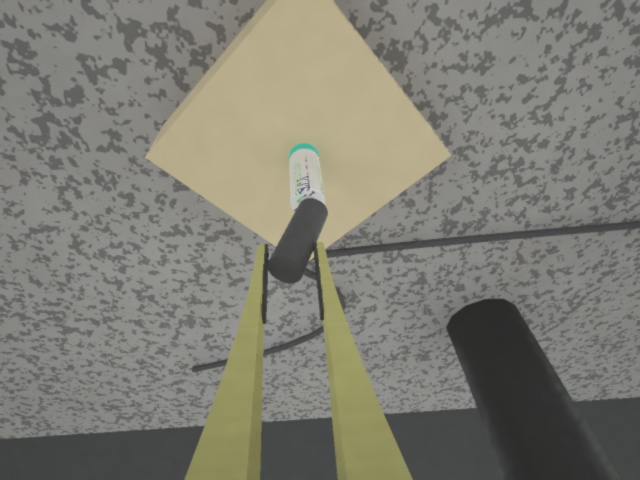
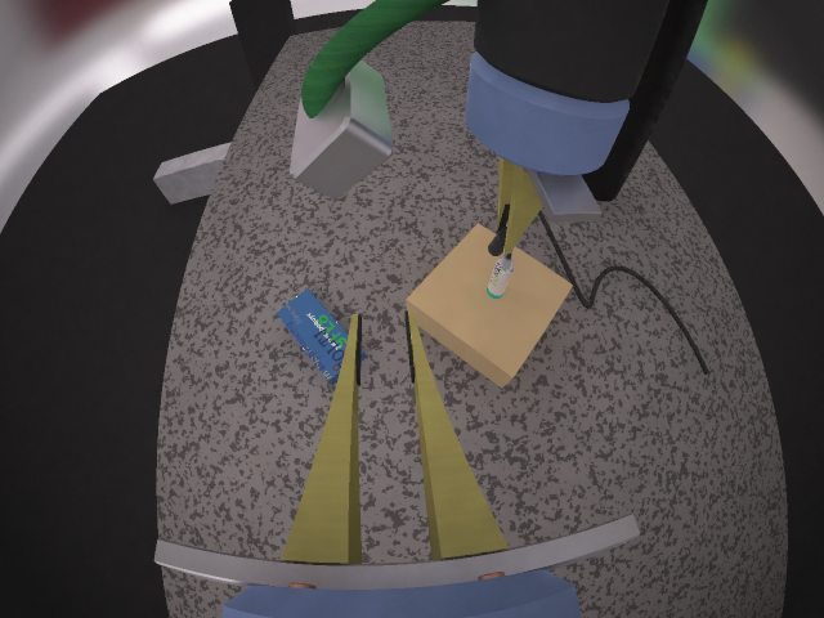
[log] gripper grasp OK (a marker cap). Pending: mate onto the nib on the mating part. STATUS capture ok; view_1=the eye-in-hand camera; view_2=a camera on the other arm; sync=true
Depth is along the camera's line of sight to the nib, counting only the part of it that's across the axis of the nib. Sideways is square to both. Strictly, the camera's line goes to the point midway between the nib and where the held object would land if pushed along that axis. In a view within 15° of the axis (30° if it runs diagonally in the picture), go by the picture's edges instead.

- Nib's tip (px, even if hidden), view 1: [310, 230]
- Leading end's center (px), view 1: [313, 210]
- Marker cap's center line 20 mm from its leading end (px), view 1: [296, 245]
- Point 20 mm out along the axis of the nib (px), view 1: [314, 266]
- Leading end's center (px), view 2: [495, 249]
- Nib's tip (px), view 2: [510, 251]
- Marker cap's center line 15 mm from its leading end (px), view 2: [500, 242]
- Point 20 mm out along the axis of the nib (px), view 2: [516, 235]
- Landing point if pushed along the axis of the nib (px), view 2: [494, 252]
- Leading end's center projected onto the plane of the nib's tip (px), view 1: [312, 204]

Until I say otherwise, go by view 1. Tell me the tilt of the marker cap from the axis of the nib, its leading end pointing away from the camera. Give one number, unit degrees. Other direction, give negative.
+2

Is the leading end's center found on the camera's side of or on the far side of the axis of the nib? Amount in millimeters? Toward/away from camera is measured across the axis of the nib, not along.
12.4 mm to the camera's side

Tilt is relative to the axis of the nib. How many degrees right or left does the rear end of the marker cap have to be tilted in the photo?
19° right.

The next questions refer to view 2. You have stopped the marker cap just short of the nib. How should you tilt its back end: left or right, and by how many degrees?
Left, 9°

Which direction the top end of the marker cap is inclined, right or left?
It is inclined to the right.
